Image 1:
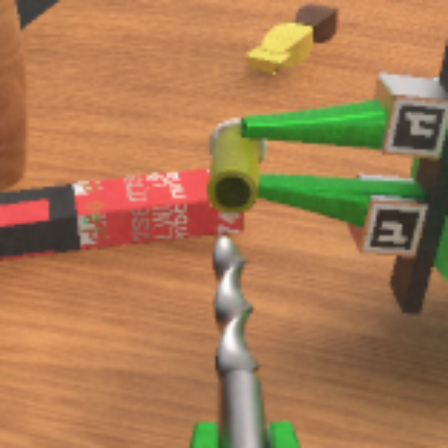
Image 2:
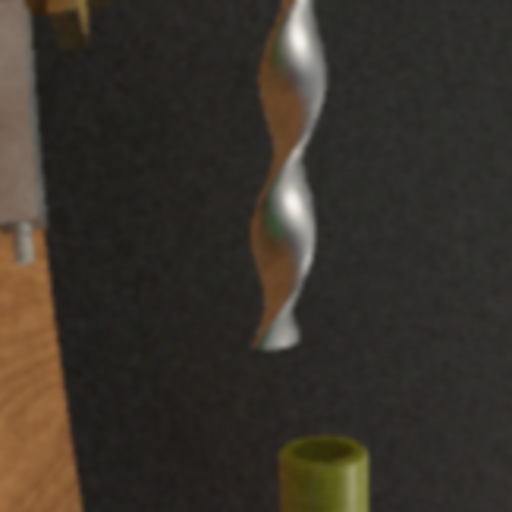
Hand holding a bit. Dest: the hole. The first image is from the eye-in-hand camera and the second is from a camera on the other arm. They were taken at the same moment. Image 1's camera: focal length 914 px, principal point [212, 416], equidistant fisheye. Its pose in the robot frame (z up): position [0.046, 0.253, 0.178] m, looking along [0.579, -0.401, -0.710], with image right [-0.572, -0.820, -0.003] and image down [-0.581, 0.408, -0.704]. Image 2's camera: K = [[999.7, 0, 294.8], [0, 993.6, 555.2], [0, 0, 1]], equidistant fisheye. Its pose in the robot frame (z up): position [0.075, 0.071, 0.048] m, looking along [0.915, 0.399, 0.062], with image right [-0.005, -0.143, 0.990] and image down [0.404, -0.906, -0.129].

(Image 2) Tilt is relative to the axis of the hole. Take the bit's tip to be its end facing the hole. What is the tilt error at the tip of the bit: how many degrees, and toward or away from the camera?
4° away from the camera

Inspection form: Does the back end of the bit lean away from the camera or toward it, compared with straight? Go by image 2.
The back end leans 4° toward the camera.

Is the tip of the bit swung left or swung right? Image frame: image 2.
It's swung left.

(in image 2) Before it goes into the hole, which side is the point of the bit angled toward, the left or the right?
It's angled toward the left.
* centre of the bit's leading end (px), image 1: [229, 249]
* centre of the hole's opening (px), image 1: [232, 192]
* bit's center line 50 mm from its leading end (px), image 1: [238, 373]
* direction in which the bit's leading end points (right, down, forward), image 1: [-0.02, -0.61, 0.80]
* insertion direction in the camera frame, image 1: [0.07, -0.66, 0.74]
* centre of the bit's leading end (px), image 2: [276, 342]
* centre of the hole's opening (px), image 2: [323, 450]
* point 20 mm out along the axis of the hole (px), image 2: [320, 315]
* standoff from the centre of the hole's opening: 16.5 mm
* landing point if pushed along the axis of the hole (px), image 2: [280, 453]
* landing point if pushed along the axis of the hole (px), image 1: [233, 214]

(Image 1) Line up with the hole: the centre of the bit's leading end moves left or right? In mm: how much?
left, 0.8 mm
